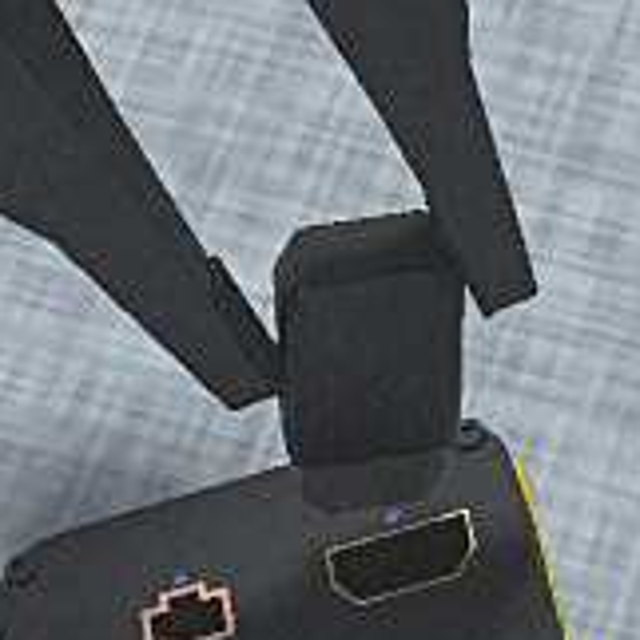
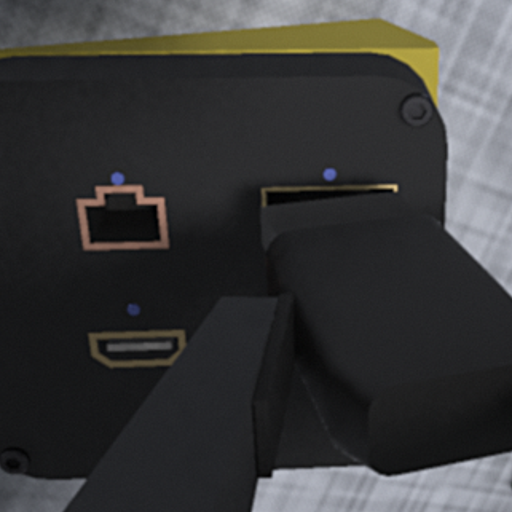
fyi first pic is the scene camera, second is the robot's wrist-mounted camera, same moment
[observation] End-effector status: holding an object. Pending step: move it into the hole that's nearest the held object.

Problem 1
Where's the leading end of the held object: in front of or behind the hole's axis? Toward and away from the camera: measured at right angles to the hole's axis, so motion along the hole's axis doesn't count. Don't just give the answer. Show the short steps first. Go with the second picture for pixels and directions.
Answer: The second picture: tip at [330, 229], hole at [330, 218]
The first picture: tip at [370, 481], hole at [402, 560]
Let g be the gap along the axis, d the offset away from the second picture's camera, and s the offset to the right in the second picture
s ≈ -0.2 mm
In the second picture it looks 1.7 mm out along the axis: 0.39 g + 0.92 d = 1.7
In the first picture it looks 12.8 mm out along the axis: 0.59 g - 0.81 d - 0.07 s = 12.8
Solving: g = 15.3 mm, d = -4.6 mm
So: in front
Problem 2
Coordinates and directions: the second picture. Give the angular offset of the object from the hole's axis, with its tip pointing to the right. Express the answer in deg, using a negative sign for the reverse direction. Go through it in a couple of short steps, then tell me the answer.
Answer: Tip at [330, 229]
50 mm back along its center line: [453, 405]
If it were straight, that would be at [345, 418]
The difference has a component of 110.2 px to the right
At about 9.4 px/mm, that's 110.2 / 9.4 = 11.7 mm
Its rear end leans asin(11.7 / 50) = 14° that way, so its tip points to the left
So: -14
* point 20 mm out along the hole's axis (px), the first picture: [371, 488]
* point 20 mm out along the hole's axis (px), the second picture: [334, 269]
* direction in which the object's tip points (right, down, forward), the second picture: [-0.32, -0.41, 0.86]
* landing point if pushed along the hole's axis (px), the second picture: [327, 193]
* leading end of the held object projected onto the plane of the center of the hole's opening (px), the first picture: [394, 537]
